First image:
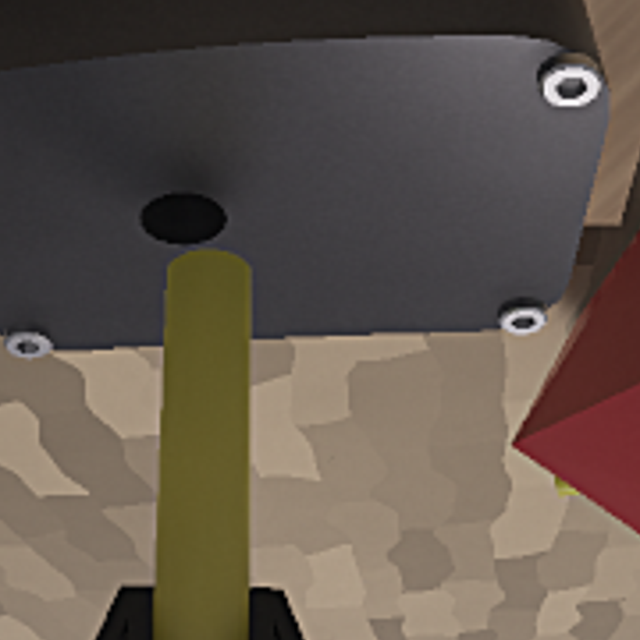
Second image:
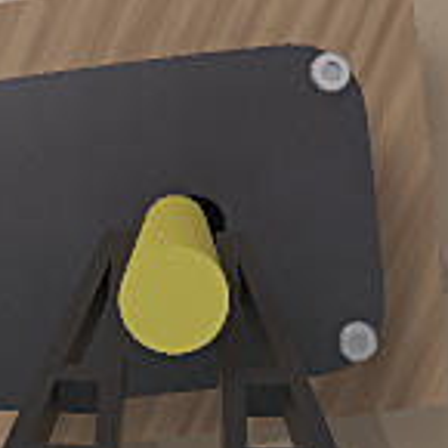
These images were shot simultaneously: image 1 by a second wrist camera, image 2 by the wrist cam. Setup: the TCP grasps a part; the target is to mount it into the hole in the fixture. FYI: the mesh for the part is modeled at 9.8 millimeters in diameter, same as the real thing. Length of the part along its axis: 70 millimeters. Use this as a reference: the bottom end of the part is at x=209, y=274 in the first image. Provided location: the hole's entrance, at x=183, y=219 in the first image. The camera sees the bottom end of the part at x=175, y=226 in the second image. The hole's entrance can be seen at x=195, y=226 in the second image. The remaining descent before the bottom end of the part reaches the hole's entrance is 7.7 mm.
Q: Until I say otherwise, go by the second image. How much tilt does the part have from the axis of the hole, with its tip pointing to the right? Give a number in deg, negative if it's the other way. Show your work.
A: Tip at x=175, y=226
50 mm back along its center line: x=174, y=269
If it were straight, that would be at x=169, y=268
The difference has a component of 5.3 px to the right
At about 9.22 px/mm, that's 5.3 / 9.22 = 0.6 mm
Its rear end leans asin(0.6 / 50) = 1° that way, so its tip points to the left
Final answer: -1
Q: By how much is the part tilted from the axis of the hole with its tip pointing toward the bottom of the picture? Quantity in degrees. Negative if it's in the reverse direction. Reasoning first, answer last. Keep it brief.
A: Tip at x=175, y=226
50 mm back along its center line: x=174, y=269
If it were straight, that would be at x=169, y=268
The difference has a component of 1.2 px toward the bottom of the picture
At about 9.13 px/mm, that's 1.2 / 9.13 = 0.1 mm
Its rear end leans asin(0.1 / 50) = 0° that way
Final answer: 0
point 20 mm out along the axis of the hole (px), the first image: x=179, y=360
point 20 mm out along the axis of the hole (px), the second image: x=195, y=238
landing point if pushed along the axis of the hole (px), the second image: x=176, y=222
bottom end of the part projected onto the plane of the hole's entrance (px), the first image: x=209, y=223
